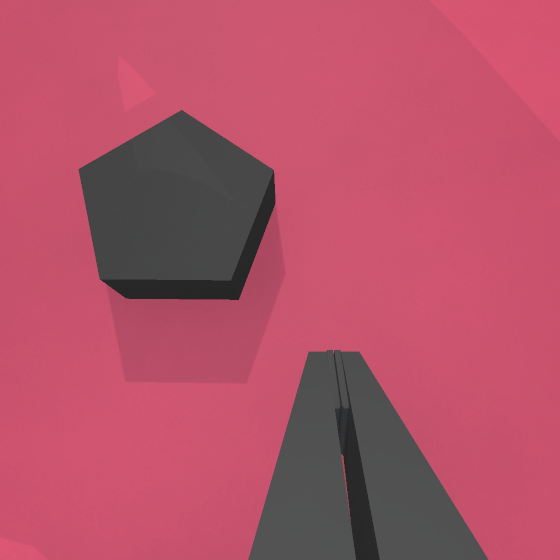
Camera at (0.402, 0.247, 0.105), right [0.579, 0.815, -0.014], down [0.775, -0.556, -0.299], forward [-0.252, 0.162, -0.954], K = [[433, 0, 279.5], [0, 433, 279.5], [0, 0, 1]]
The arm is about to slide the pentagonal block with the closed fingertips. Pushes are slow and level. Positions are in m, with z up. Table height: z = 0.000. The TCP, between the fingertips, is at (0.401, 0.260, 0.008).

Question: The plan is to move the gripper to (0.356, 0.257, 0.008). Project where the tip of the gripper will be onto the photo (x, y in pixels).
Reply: (212, 229)

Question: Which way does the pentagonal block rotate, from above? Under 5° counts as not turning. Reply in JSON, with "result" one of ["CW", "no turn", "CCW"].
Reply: {"result": "no turn"}

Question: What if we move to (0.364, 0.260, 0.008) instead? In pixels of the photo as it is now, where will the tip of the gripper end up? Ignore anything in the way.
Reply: (240, 249)

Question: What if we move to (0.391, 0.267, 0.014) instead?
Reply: (333, 313)
